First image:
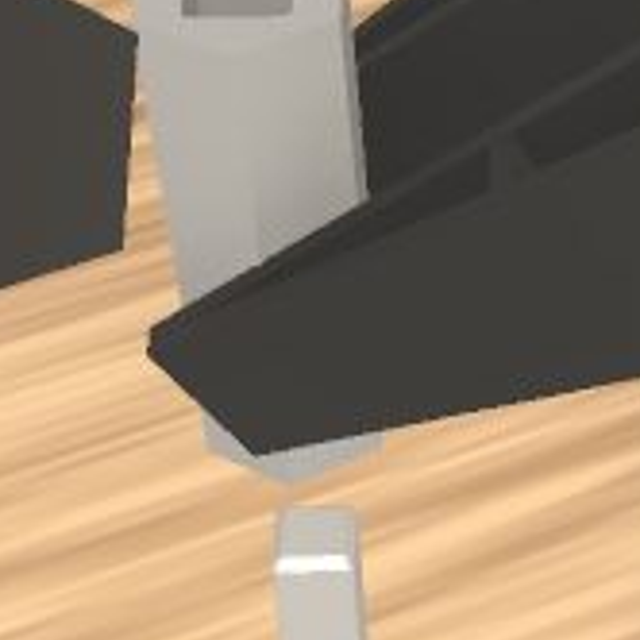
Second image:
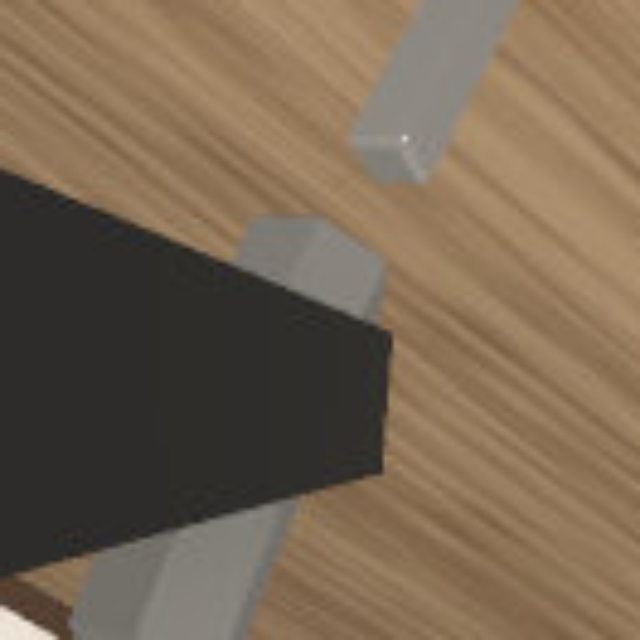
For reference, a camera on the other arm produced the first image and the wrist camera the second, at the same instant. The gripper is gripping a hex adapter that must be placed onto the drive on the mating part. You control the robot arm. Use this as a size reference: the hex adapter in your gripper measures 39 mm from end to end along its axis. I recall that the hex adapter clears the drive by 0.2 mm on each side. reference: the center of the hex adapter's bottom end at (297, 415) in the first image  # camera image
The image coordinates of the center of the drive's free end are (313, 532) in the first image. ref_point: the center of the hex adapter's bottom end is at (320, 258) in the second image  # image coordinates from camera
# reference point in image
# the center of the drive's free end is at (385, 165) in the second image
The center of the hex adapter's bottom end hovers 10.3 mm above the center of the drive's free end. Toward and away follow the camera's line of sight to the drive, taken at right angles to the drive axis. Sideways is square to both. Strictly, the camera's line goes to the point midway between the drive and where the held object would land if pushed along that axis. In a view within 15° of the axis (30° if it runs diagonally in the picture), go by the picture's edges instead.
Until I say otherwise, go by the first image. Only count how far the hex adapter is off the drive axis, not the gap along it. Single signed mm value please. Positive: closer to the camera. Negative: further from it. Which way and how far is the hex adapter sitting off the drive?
-2.7
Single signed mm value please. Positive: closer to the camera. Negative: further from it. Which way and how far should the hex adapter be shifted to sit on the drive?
2.7
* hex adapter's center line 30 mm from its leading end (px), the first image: (255, 100)
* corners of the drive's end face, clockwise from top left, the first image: (281, 506), (349, 505), (346, 558), (277, 559)
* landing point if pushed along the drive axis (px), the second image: (364, 170)
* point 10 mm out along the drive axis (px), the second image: (343, 251)
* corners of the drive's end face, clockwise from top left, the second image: (349, 146), (397, 145), (421, 183), (374, 184)
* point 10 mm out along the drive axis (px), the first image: (304, 445)
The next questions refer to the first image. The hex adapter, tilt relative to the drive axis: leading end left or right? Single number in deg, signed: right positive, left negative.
1
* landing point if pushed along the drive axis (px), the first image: (307, 506)
